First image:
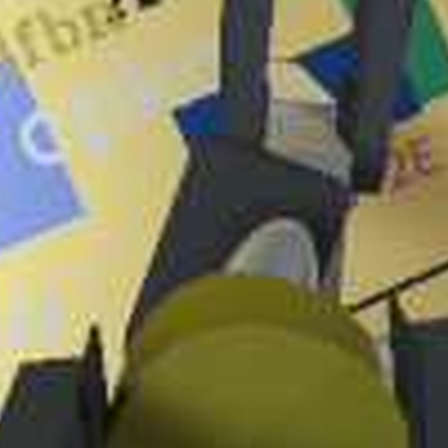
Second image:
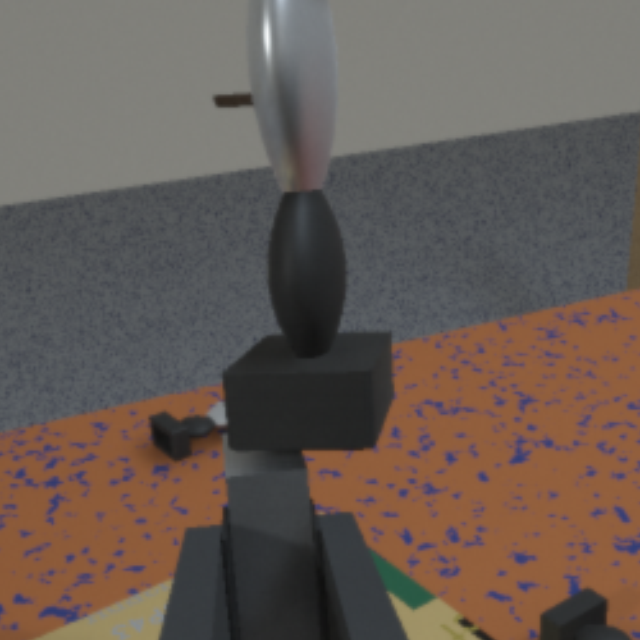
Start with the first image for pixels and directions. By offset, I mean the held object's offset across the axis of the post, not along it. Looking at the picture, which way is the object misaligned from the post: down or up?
Down
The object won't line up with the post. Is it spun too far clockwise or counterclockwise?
It's spun 17° too far clockwise.
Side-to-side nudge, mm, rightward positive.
8.9 mm
